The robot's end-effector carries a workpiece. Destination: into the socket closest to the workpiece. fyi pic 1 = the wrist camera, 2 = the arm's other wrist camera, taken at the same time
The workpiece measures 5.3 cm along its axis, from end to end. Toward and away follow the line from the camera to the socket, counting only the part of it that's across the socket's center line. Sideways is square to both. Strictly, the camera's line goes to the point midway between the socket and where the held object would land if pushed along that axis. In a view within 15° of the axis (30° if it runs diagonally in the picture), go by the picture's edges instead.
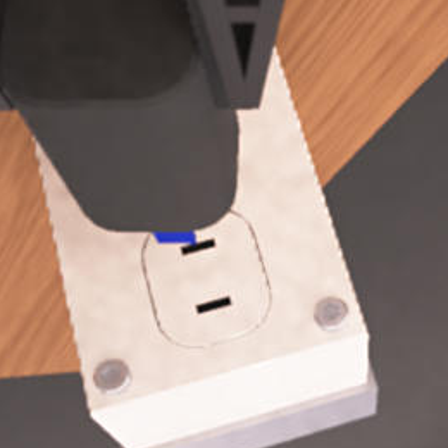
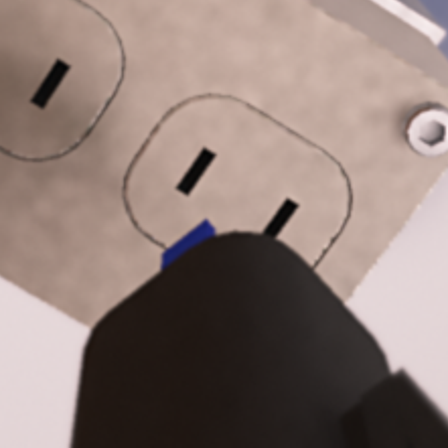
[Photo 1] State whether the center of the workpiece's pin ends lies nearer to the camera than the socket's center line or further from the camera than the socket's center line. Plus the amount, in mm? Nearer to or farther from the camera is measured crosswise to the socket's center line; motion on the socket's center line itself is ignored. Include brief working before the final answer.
Photo 1: tip at [180, 206], socket at [205, 275]
Photo 2: tip at [226, 280], socket at [237, 196]
Let g be the gap along the axis, d the offset away from photo 1's camera, and s the offset to the right in photo 1
s ≈ 0.3 mm
In photo 1 it looks 12.6 mm out along the axis: 0.4 g + 0.92 d = 12.6
In photo 2 it looks 8.5 mm out along the axis: 0.42 g - 0.52 d - 0.74 s = 8.5
Solving: g = 24.5 mm, d = 3.0 mm
Answer: Further, 3.0 mm
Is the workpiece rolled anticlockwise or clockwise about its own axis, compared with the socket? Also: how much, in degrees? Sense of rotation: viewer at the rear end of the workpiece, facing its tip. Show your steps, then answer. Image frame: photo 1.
Across its tip, its midline runs from [161, 206] to [198, 206]
Matched to the socket, that would run from [161, 211] to [198, 201]
So it's rolled about 16° clockwise
Answer: Clockwise, 16°
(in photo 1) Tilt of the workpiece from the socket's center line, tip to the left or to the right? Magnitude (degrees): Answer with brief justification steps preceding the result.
Tip at [180, 206]
50 mm back along its center line: [106, 30]
If it were straight, that would be at [109, 28]
The difference has a component of 3.9 px to the left
At about 8.29 px/mm, that's 3.9 / 8.29 = 0.5 mm
Its rear end leans asin(0.5 / 50) = 1° that way, so its tip points to the right
Answer: Right, 1°
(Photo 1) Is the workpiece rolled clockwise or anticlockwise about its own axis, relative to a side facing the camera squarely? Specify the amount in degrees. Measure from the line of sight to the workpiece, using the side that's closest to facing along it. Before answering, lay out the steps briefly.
Across its tip, its midline runs from [161, 206] to [198, 206]
Square to the camera, that would run from [162, 213] to [197, 199]
So it's rolled about 23° clockwise
Answer: Clockwise, 23°
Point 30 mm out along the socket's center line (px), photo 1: [178, 208]
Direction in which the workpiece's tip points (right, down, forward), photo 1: [-0.03, 0.37, 0.93]
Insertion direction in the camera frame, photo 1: [-0.04, 0.37, 0.93]
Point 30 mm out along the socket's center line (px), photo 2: [255, 322]
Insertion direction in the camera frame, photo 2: [0.02, -0.22, 0.97]
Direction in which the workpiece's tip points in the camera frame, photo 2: [0.02, -0.23, 0.97]
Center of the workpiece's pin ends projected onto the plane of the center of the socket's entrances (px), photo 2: [216, 185]
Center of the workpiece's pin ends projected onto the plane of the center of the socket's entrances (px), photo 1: [201, 261]
